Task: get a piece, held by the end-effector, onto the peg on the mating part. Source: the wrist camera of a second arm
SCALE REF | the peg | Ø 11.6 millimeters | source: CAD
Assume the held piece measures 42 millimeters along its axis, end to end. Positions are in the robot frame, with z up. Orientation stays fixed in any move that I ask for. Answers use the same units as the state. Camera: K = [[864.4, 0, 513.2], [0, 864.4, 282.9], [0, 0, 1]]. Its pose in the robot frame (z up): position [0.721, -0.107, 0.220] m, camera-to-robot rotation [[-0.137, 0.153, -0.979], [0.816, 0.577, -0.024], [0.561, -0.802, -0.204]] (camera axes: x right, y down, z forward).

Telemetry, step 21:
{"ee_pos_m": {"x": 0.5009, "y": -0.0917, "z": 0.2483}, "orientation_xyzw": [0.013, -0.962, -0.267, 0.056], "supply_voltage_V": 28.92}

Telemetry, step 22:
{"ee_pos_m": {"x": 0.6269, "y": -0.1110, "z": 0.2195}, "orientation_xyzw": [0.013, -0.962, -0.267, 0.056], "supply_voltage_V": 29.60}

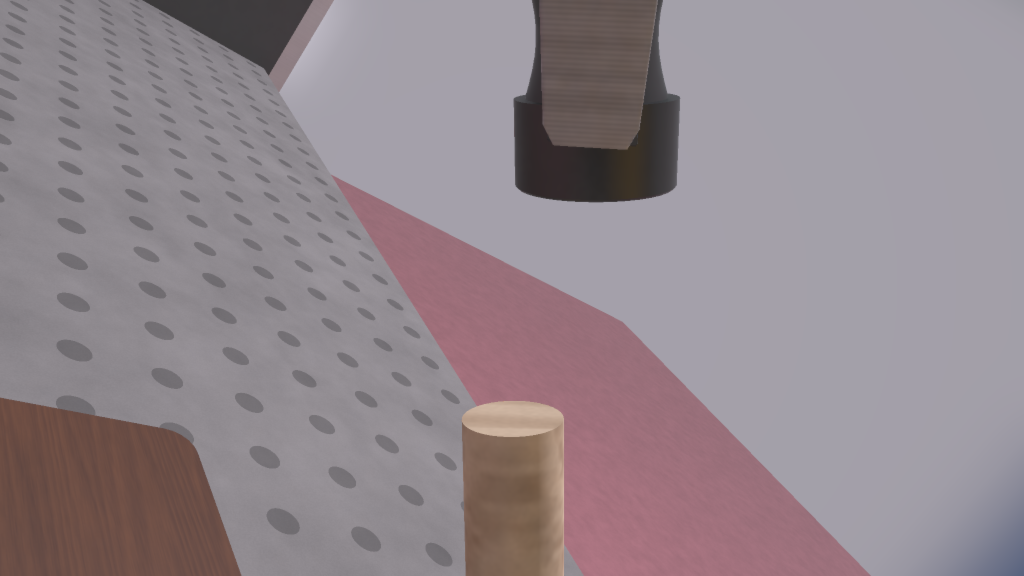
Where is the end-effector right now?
{"x": 0.6269, "y": -0.1110, "z": 0.2195}
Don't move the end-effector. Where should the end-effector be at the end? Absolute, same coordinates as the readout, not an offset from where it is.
{"x": 0.6269, "y": -0.1110, "z": 0.2195}
